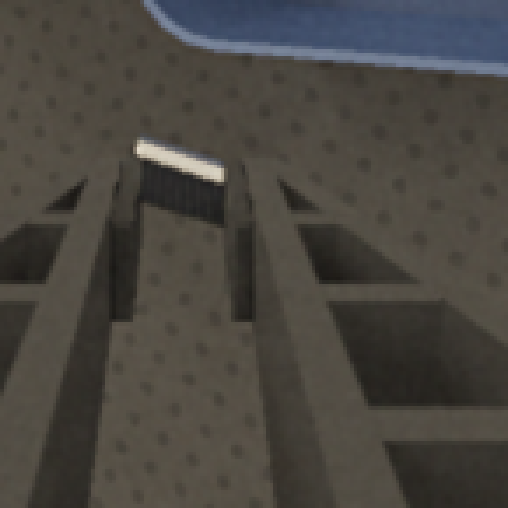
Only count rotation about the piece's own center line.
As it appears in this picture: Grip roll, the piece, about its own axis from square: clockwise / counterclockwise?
Clockwise

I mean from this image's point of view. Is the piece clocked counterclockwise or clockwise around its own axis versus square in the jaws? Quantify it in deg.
18 deg clockwise

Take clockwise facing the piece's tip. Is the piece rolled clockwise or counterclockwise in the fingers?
Counterclockwise

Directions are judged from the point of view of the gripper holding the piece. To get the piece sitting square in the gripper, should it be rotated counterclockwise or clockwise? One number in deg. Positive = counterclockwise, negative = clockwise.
18
